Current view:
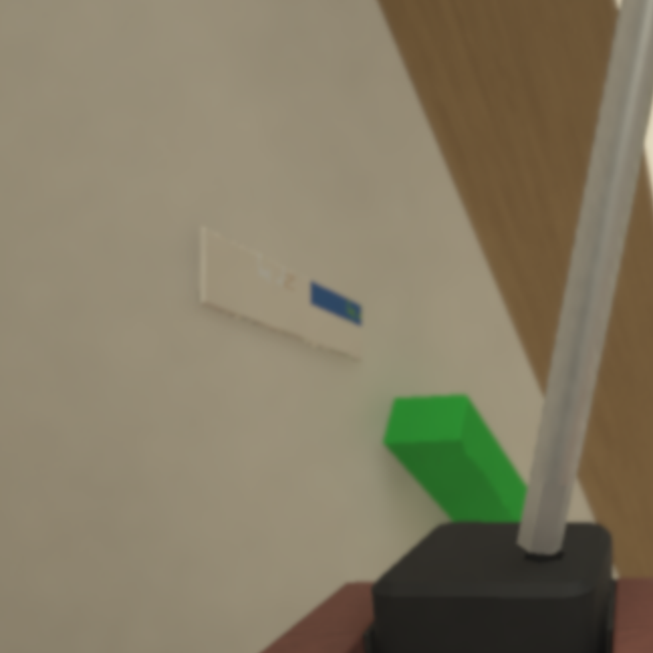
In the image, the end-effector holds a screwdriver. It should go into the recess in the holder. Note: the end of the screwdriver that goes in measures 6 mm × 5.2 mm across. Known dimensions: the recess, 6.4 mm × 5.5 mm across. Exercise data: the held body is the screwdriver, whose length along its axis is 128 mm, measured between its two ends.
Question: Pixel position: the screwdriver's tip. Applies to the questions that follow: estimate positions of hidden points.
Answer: (538, 548)
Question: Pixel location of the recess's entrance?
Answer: (543, 555)
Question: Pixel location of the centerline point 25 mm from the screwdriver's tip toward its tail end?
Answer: (574, 367)
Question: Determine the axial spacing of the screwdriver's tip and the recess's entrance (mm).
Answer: 2.4
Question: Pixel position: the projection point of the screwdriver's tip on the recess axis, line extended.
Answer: (543, 539)
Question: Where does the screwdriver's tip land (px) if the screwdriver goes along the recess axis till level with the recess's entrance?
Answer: (539, 565)
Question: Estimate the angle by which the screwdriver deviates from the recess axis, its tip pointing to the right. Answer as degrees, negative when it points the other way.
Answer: -13
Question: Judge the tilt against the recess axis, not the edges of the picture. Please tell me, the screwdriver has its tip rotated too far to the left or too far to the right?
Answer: Too far to the left.
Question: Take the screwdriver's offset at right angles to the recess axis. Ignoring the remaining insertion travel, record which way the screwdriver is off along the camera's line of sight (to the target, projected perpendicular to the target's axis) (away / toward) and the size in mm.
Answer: Toward, 4.1 mm
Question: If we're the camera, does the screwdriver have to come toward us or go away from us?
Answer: away from us
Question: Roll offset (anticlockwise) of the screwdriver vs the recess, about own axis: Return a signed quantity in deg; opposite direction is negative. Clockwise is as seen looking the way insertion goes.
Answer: -13
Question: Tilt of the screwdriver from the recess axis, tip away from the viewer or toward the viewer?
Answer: Away
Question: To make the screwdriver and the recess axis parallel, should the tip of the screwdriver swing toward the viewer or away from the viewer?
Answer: Toward
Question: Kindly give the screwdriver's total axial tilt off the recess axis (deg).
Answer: 13
